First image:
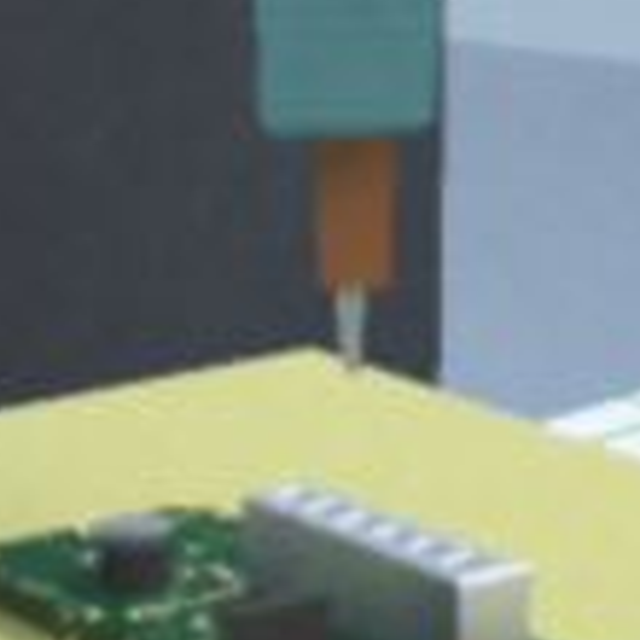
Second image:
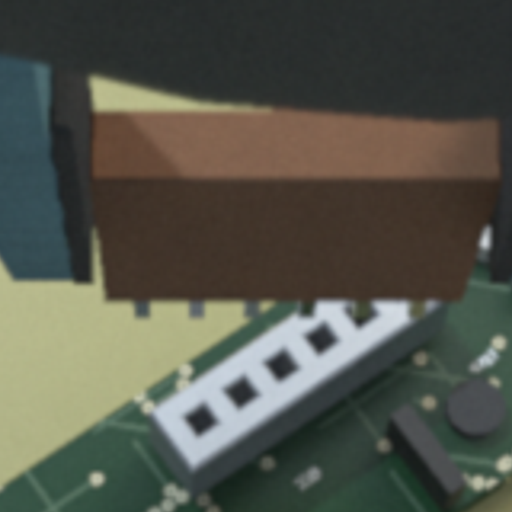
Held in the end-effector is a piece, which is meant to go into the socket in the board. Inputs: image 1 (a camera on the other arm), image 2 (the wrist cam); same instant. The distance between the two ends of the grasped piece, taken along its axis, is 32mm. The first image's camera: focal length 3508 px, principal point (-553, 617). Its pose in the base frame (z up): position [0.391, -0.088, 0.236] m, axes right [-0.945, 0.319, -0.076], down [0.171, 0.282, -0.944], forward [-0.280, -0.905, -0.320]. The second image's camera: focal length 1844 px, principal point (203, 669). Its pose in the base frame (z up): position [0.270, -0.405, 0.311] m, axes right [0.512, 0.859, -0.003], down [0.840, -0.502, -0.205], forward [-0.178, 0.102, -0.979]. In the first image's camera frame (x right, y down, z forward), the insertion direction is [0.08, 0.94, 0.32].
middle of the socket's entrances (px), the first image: (380, 527)
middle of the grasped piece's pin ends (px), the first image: (348, 337)
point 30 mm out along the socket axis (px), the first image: (383, 214)
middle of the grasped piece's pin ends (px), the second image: (279, 310)
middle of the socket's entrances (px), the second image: (301, 351)
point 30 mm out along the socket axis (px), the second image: (318, 223)
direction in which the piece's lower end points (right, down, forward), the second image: [0.00, 0.21, 0.98]
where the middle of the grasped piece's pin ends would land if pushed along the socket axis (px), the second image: (272, 378)
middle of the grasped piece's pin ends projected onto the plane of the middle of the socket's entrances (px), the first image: (347, 517)
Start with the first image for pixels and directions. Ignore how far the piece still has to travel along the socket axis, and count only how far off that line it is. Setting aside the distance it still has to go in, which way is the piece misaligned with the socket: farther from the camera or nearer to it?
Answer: Farther
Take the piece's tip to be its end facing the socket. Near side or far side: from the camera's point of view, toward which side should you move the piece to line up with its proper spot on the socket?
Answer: Near side
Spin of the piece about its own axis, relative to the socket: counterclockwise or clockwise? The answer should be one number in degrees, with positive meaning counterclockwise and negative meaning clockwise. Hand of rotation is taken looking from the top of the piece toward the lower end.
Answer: -35.2
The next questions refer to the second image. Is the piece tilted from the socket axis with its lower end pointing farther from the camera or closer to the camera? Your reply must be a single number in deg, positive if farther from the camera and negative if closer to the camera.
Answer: -0.2
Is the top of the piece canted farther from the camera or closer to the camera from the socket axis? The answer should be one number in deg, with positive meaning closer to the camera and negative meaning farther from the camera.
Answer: -0.2
